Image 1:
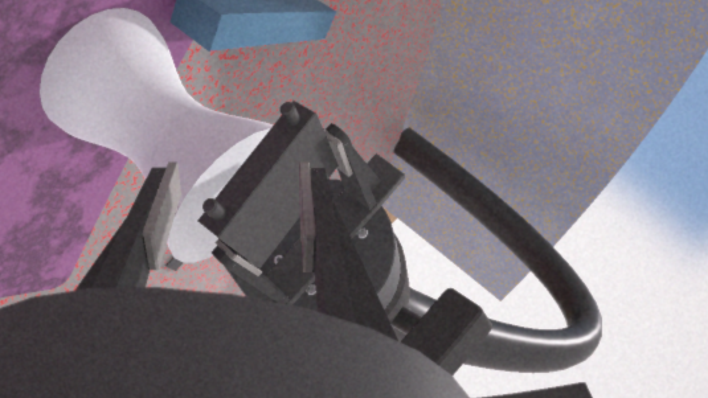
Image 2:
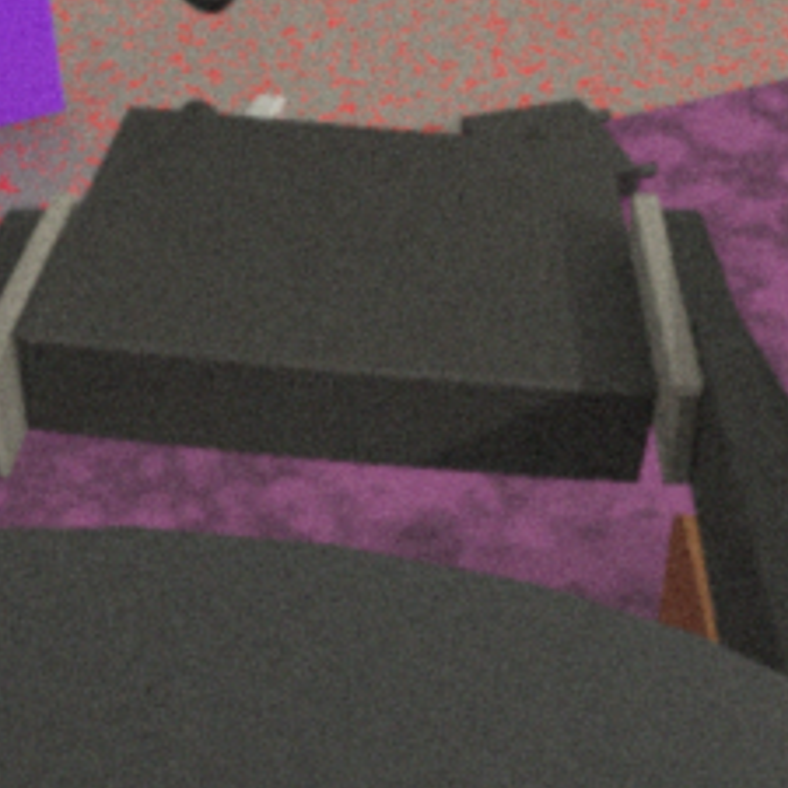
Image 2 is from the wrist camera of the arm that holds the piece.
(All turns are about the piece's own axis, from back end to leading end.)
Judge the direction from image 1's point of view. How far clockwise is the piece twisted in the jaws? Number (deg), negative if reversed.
-6

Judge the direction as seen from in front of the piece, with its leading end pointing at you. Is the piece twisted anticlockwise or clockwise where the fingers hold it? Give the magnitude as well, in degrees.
6° anticlockwise

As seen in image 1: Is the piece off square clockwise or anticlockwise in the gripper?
anticlockwise

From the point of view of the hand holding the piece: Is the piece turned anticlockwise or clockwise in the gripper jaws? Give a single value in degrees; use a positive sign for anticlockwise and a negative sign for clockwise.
-6
